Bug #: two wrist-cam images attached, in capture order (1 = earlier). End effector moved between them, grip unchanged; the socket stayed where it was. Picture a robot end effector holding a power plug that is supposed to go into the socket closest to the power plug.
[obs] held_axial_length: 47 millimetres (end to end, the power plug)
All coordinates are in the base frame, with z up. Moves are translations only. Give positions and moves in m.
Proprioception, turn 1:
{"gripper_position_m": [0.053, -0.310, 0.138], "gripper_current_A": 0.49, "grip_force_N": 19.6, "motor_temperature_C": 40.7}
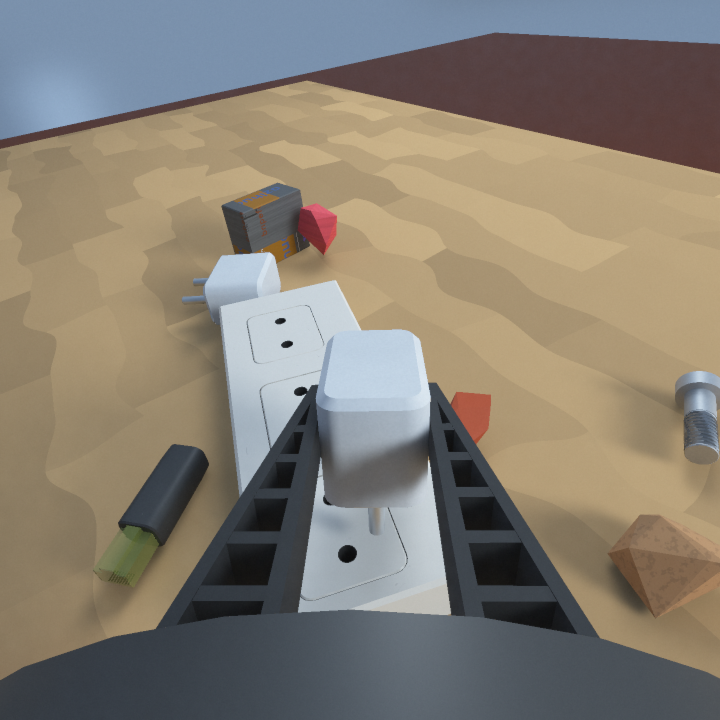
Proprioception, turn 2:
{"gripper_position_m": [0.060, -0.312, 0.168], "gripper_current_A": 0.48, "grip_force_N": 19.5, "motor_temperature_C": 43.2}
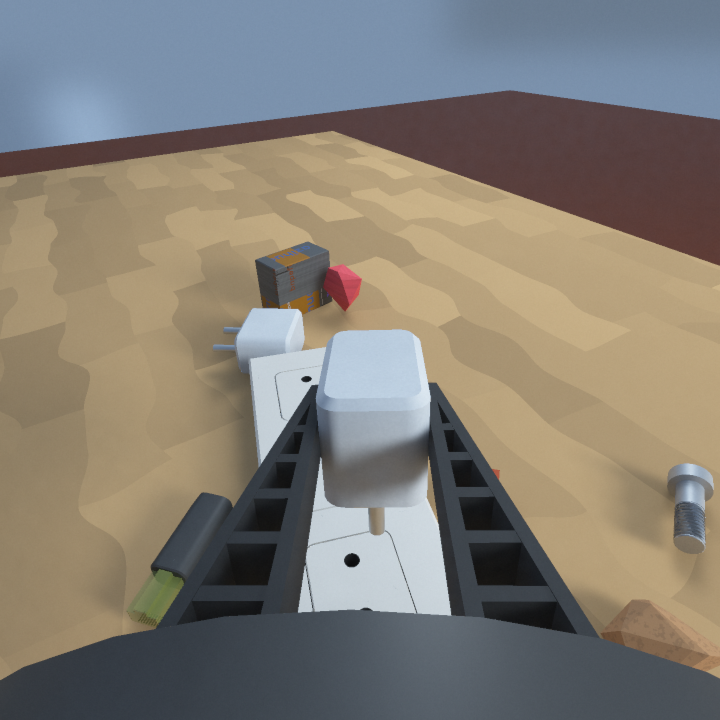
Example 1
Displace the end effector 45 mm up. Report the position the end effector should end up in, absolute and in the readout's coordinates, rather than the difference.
[0.060, -0.312, 0.213]

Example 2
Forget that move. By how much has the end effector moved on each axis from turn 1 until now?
[0.007, -0.002, 0.030]
